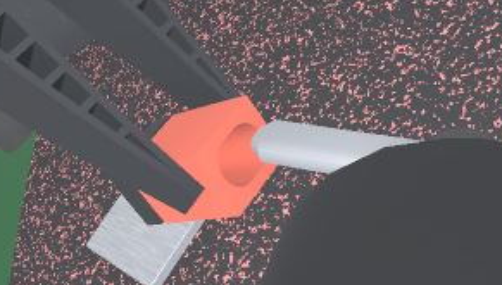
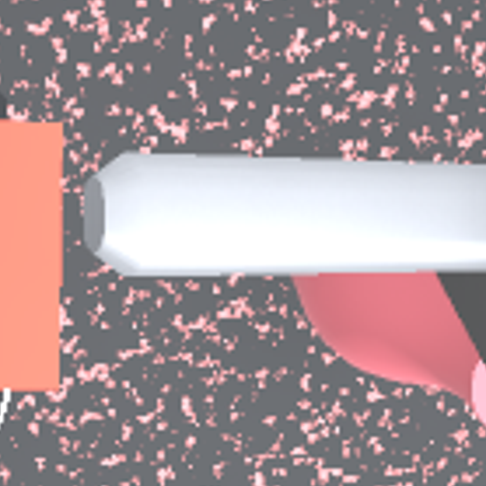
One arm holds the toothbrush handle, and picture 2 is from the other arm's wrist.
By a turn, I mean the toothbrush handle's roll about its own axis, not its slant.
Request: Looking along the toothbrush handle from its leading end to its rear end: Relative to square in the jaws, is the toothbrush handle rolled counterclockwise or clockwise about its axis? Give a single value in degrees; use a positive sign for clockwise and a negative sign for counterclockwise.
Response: 20

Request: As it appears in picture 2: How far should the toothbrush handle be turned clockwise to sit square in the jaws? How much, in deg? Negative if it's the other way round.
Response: -20

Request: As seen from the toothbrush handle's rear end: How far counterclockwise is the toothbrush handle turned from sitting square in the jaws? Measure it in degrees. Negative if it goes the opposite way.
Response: 20

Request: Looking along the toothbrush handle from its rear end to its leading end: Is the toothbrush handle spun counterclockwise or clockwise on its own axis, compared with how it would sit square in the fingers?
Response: counterclockwise
